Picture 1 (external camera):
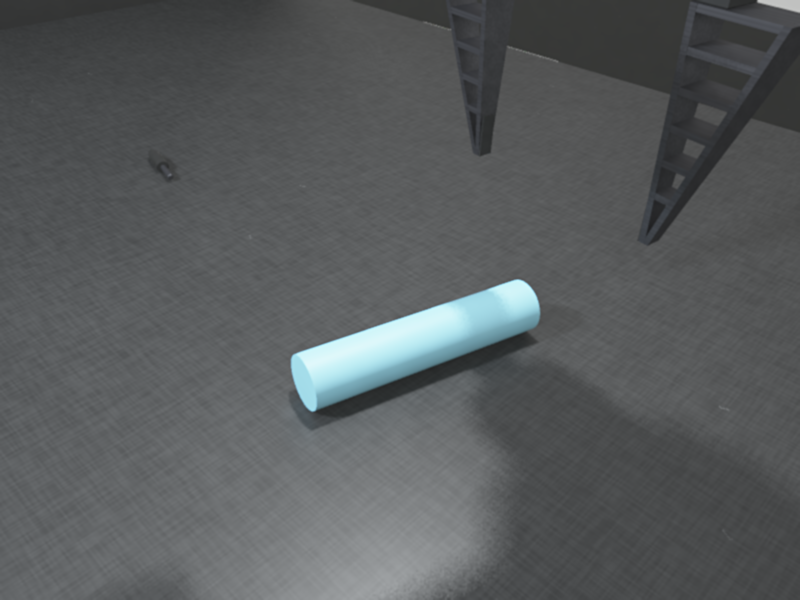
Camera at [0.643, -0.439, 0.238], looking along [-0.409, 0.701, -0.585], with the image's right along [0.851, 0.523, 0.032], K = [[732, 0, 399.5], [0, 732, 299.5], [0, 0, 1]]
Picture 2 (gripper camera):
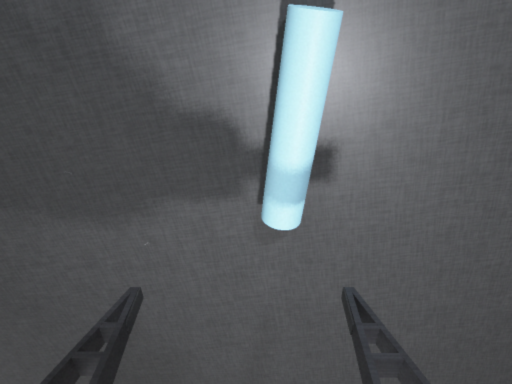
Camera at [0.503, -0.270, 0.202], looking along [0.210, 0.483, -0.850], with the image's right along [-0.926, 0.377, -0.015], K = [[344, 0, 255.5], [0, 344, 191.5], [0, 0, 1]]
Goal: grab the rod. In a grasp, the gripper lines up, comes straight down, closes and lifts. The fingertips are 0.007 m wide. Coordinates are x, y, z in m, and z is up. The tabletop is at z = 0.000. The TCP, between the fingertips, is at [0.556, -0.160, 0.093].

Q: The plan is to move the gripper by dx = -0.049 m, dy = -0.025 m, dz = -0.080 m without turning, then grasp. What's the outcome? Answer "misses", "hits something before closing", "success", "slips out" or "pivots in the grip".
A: success

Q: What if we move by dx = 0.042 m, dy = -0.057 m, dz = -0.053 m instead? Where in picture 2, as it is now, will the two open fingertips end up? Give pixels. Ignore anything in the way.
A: [47, 166] and [217, 165]

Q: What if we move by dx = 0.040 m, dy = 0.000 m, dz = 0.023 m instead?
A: [45, 357] and [259, 358]

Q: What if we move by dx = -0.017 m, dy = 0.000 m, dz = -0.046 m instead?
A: [192, 221] and [355, 220]

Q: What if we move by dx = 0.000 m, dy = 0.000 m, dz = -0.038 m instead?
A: [162, 239] and [328, 239]
